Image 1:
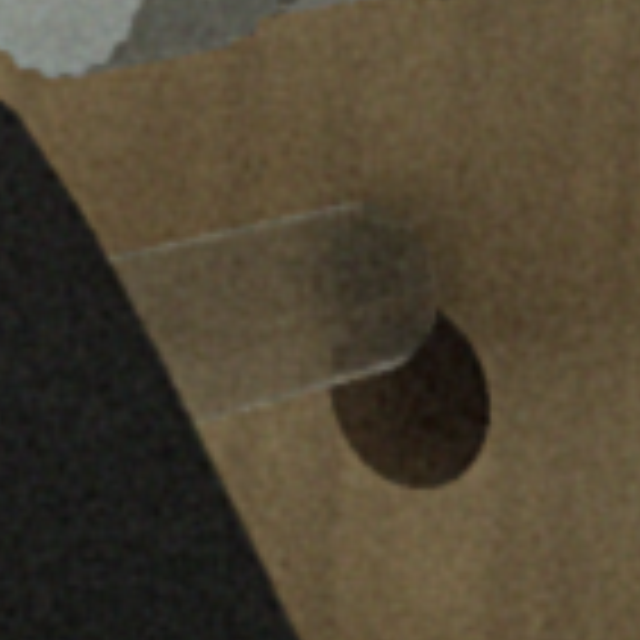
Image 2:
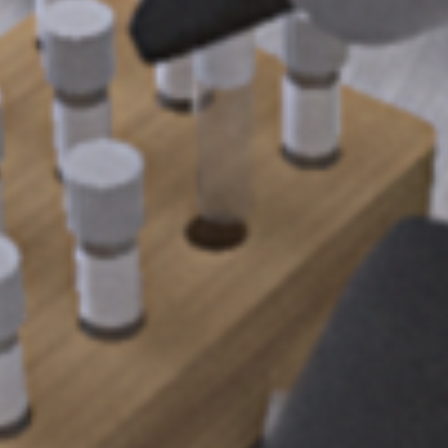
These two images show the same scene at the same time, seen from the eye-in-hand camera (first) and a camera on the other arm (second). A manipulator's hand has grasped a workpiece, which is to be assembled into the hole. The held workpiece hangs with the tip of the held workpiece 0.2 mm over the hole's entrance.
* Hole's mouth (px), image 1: [407, 393]
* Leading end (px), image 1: [374, 284]
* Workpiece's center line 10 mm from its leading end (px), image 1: [252, 316]
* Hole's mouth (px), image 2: [216, 232]
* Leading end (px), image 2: [225, 208]
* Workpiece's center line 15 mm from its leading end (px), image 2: [225, 127]
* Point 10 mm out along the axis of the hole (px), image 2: [215, 179]
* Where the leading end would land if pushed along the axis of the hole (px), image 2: [225, 209]
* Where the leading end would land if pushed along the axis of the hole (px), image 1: [377, 283]
